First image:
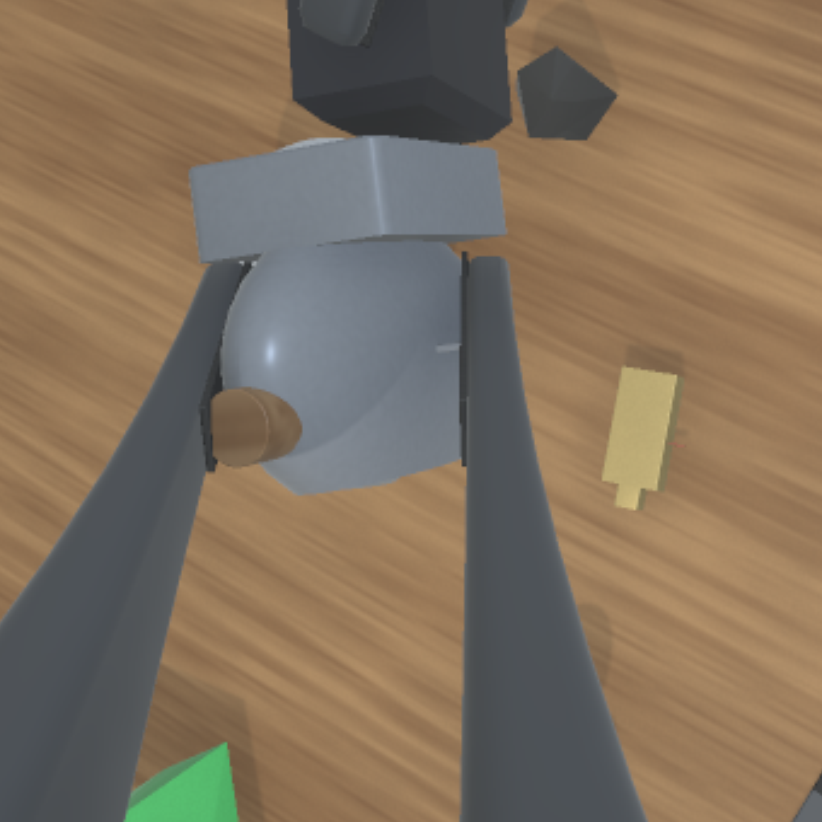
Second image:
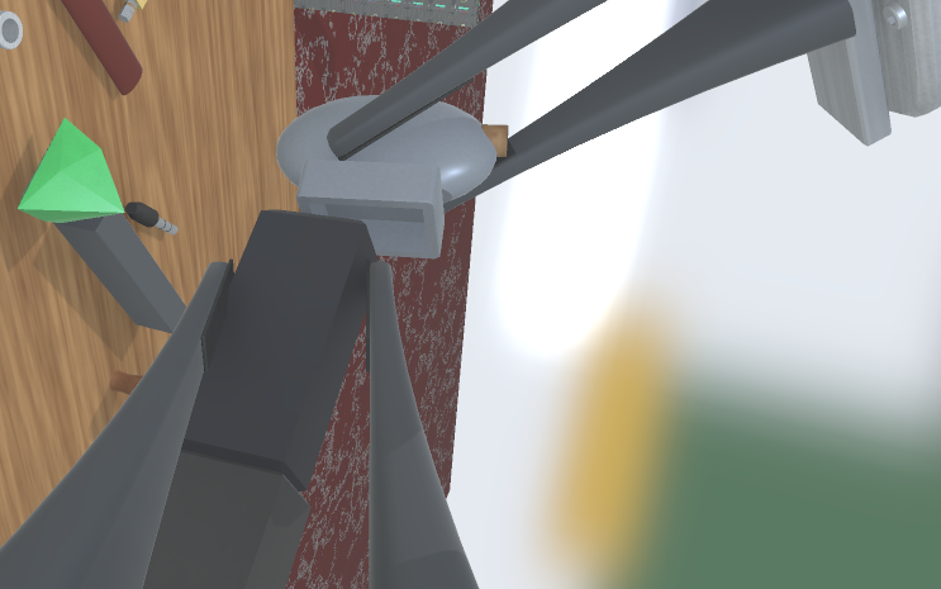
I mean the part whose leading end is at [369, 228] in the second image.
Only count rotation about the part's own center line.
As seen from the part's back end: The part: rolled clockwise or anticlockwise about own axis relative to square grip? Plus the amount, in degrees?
Anticlockwise, 24°

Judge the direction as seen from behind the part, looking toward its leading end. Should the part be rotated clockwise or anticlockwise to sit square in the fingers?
Clockwise

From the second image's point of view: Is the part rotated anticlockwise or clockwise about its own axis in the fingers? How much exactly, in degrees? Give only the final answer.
Clockwise, 24°
